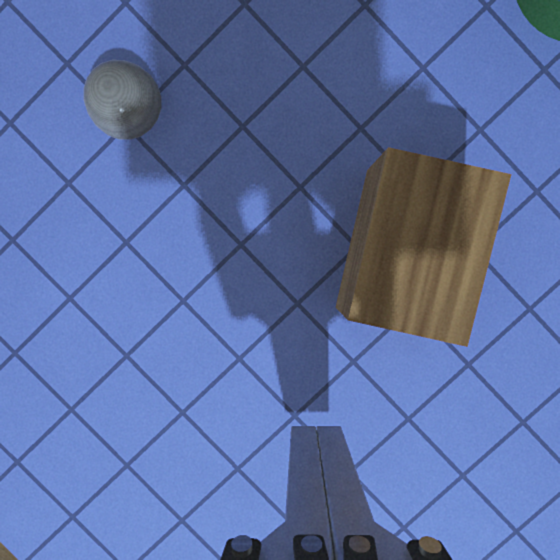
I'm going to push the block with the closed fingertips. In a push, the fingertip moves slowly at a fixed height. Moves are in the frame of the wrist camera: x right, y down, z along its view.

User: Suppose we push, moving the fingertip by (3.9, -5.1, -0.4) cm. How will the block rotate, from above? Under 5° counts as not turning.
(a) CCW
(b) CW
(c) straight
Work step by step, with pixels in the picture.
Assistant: The push goes from (316, 456) to (428, 317).
In the picture, it goes mostly up.
The center of mass is at (412, 249). Projected to the push's height, it's at (418, 249).
The push's line passes right of the center of mass.
Pushing up, right of the center of mass, turns it counterclockwise.
Answer: a
